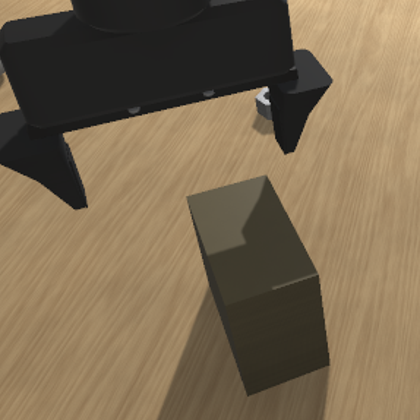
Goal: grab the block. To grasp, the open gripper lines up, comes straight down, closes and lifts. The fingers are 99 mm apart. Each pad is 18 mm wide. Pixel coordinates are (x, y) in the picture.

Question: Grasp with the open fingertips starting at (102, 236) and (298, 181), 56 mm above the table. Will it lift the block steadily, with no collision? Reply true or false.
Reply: true
